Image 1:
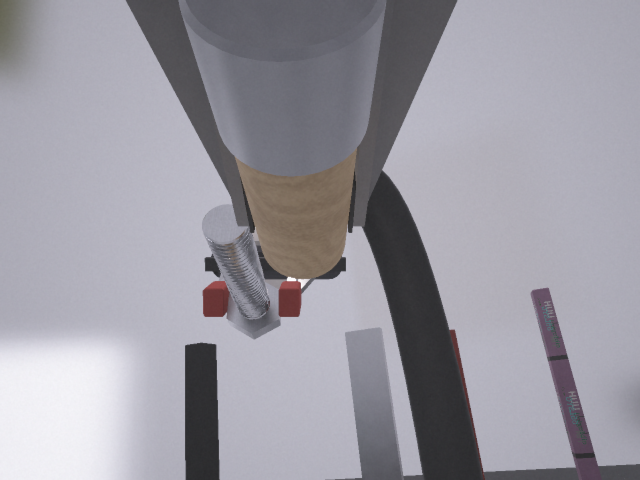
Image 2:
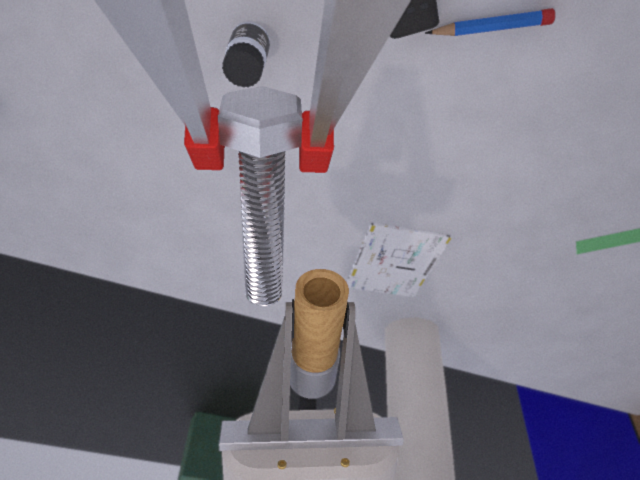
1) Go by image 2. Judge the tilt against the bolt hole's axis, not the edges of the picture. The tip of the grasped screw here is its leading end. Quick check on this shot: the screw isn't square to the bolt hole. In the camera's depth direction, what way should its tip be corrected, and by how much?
Away from the camera, 4°
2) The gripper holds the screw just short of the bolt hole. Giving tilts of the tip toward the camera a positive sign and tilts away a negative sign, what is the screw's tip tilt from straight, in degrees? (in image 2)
+4°
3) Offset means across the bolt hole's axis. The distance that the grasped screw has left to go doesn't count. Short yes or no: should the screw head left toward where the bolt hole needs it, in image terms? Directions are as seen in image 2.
No
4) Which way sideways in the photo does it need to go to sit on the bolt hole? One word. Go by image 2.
right
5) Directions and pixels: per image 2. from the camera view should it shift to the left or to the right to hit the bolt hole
to the right
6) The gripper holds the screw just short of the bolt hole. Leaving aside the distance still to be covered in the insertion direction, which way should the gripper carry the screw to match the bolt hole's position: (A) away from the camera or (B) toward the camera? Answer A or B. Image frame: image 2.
A
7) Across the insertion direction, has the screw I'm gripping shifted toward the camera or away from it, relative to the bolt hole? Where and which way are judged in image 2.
It has shifted toward the camera.
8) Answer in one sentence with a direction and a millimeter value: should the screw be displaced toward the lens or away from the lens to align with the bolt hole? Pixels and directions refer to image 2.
It should be displaced 13.0 mm away from the lens.
